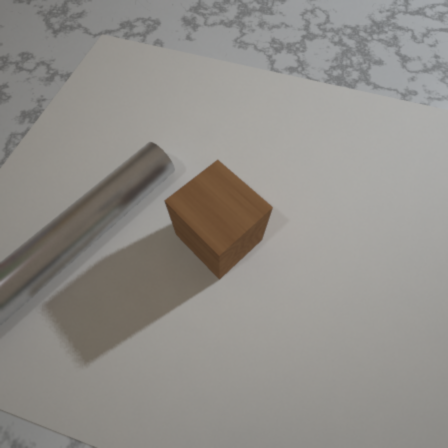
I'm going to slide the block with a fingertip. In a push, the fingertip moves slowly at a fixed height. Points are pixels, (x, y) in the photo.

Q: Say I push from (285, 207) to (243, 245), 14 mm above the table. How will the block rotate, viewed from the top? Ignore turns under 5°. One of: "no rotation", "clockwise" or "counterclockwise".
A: clockwise
